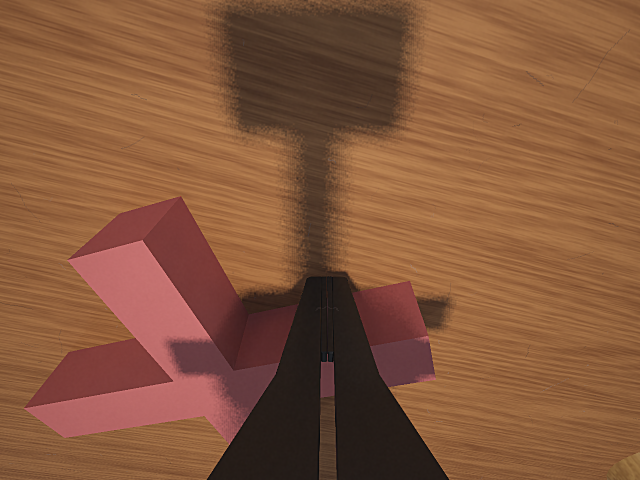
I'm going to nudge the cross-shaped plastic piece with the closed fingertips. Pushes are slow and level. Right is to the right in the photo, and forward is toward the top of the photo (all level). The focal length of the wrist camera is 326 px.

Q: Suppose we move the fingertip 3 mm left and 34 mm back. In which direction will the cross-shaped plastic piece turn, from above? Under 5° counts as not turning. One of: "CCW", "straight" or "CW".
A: CW

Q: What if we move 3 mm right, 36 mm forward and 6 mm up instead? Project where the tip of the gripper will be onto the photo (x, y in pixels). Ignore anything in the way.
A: [337, 203]
